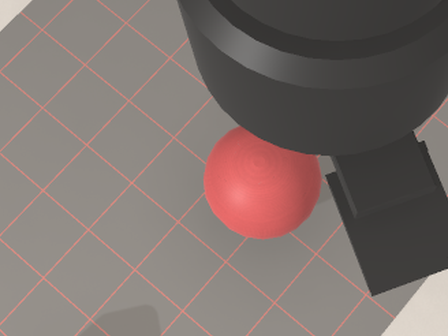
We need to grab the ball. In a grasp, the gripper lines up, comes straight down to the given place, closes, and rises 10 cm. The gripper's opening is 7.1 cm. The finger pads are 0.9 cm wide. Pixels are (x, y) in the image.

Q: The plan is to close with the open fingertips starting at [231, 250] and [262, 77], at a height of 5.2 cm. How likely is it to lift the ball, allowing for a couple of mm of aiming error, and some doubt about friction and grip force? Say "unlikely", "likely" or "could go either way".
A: unlikely
